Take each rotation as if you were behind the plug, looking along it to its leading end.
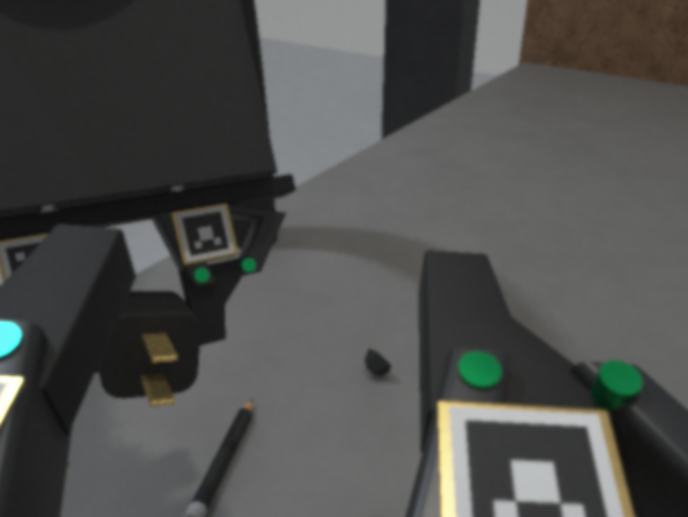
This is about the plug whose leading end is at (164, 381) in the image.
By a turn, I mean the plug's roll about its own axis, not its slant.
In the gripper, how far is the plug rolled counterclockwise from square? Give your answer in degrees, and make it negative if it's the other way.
13
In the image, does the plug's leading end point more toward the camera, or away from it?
toward
